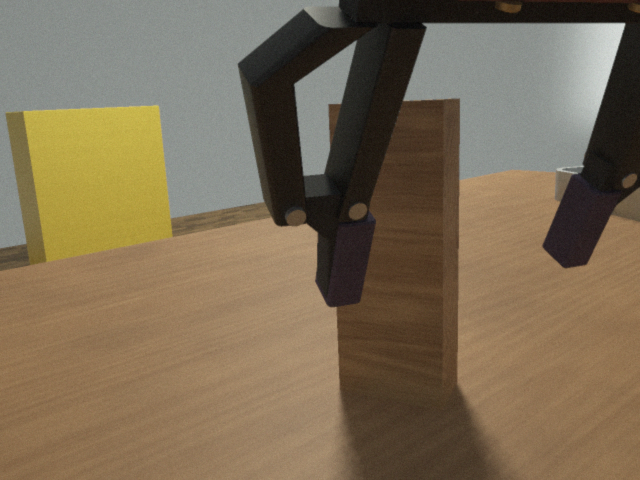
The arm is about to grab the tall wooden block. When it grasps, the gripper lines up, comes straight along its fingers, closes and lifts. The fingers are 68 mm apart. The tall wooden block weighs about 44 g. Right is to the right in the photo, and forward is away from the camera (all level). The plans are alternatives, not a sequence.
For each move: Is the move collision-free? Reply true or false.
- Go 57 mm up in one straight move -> true
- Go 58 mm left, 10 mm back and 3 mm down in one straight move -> false
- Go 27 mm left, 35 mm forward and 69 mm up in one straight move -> true
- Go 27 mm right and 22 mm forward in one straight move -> false
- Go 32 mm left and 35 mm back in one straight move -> true
